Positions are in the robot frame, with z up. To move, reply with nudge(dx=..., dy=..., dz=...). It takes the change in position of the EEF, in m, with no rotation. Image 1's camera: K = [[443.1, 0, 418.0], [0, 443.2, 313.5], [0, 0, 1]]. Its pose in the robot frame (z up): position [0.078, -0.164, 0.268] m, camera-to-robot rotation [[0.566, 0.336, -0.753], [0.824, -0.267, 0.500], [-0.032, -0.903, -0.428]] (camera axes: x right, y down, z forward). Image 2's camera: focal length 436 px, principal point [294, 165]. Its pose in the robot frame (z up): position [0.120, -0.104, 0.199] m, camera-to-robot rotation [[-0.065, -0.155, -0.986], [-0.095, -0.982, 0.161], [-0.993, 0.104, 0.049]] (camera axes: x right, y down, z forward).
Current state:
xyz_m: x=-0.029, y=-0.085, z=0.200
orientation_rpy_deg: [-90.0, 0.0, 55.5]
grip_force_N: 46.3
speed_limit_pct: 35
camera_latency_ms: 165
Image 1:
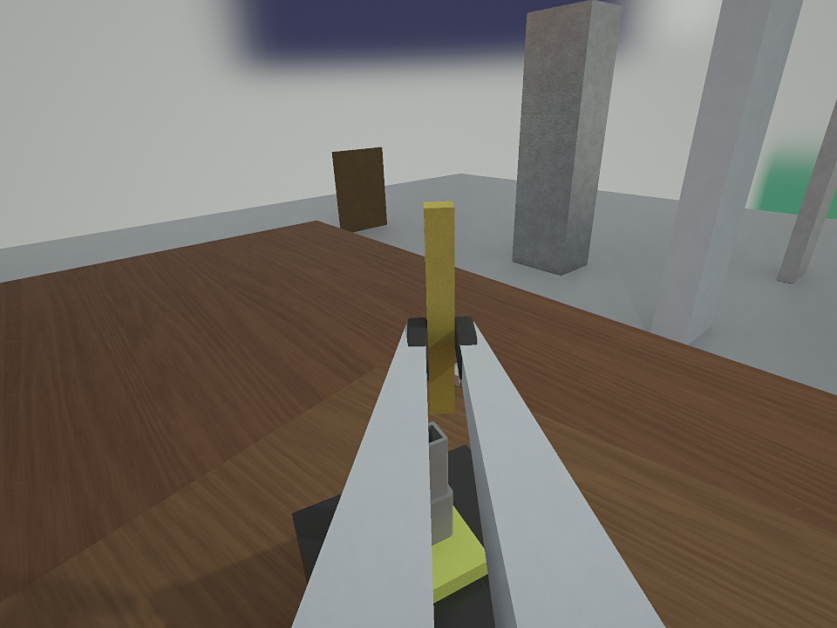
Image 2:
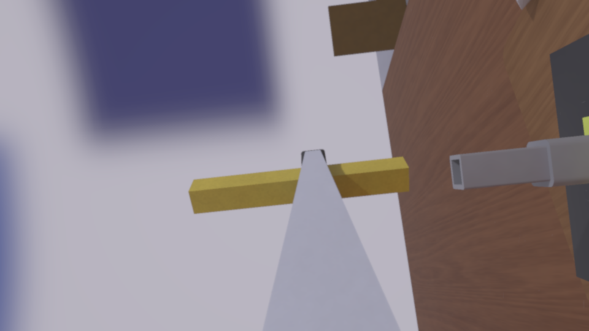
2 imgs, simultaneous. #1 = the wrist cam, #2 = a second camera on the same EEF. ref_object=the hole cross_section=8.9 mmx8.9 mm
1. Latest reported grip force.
46.3 N
